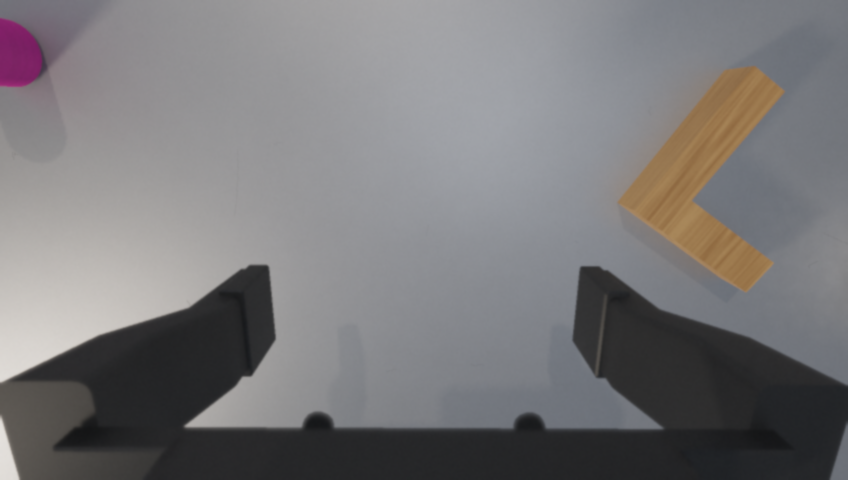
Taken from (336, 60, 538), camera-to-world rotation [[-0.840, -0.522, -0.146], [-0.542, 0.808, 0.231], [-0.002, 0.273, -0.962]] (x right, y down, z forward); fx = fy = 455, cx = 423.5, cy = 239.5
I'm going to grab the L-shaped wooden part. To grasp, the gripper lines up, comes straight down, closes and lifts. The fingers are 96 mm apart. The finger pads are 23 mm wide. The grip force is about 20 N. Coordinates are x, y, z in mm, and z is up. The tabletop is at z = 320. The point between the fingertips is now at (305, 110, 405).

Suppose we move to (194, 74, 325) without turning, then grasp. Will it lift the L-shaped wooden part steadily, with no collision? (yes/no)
no
